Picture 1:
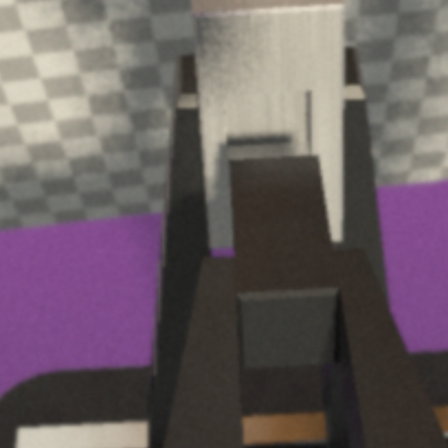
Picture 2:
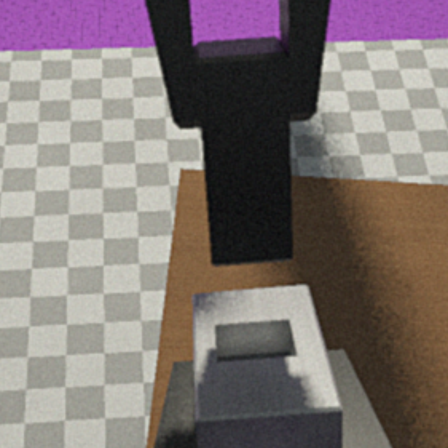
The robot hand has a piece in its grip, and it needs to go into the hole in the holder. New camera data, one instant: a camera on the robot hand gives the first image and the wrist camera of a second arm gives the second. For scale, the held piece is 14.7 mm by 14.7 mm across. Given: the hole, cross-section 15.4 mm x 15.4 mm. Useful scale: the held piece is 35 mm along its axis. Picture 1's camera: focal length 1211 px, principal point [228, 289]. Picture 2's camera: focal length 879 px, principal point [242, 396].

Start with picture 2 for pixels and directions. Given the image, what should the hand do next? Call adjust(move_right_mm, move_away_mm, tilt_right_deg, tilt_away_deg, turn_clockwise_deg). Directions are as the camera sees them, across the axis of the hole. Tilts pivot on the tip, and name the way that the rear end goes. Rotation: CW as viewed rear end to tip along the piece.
adjust(0.0, 0.0, 0, 0, 0)
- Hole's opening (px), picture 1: [268, 130]
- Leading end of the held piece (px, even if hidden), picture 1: [274, 191]
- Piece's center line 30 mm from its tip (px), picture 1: [286, 308]
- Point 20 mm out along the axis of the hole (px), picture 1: [275, 195]
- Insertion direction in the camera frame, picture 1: [-0.03, -0.64, 0.77]
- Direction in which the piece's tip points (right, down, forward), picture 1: [-0.03, -0.64, 0.77]
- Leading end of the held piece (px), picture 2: [249, 249]
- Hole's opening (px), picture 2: [254, 339]
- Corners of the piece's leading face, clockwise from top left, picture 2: [213, 238], [281, 233], [288, 261], [215, 267]
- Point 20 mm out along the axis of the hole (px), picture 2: [249, 244]
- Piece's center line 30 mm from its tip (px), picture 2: [240, 81]
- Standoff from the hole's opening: 18.9 mm
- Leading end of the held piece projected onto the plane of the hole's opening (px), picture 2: [254, 339]
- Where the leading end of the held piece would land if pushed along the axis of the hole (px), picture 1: [268, 130]
